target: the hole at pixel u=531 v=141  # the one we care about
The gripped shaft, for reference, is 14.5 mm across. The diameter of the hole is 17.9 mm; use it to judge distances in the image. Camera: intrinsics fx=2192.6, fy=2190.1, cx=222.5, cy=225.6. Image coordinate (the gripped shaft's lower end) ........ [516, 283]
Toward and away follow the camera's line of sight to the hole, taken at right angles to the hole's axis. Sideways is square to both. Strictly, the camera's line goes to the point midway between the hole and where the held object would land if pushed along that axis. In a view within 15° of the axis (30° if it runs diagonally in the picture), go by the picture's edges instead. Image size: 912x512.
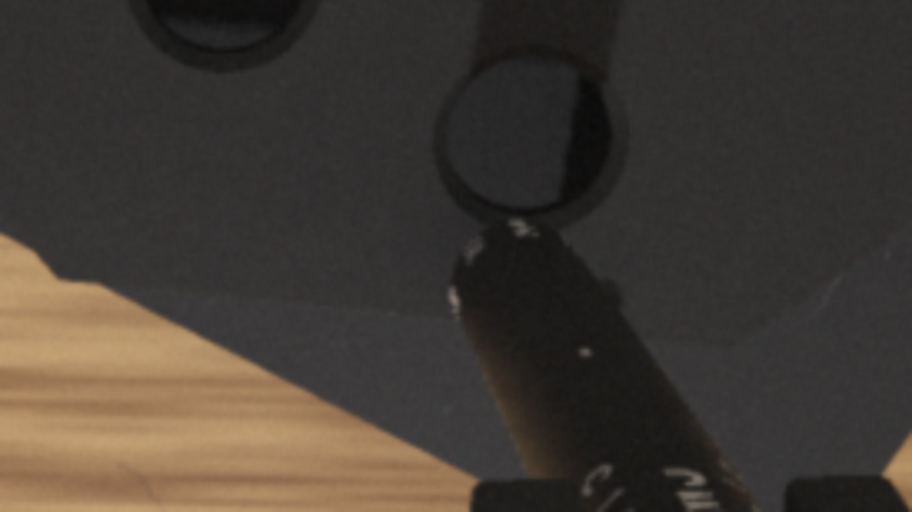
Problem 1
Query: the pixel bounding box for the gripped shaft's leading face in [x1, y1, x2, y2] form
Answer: [460, 228, 573, 337]

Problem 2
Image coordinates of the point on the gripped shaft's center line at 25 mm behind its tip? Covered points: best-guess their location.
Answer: [555, 350]

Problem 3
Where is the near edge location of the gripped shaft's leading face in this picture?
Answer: [495, 233]

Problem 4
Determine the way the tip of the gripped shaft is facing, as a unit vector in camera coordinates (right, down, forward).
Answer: [-0.02, -0.23, 0.97]

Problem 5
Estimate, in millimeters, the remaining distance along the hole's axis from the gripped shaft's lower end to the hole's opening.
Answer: 6.5 mm

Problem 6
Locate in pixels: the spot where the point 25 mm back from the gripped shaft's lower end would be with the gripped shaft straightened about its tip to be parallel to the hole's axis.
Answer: [547, 368]

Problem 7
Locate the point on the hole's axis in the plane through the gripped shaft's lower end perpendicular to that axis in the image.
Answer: [539, 157]

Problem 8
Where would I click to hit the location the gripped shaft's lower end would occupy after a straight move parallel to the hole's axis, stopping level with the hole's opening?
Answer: [509, 264]

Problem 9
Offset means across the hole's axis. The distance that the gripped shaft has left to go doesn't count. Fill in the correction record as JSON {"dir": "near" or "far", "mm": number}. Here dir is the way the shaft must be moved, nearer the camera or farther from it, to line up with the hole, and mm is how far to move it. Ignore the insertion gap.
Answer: {"dir": "near", "mm": 12.1}

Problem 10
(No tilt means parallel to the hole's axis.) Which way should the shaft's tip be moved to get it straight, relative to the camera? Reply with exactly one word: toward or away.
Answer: toward

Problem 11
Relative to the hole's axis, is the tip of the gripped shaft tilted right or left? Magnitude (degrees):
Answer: 3 degrees left

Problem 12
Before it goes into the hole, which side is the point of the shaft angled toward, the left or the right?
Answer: It's angled toward the left.

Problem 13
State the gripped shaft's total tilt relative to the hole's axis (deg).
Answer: 4
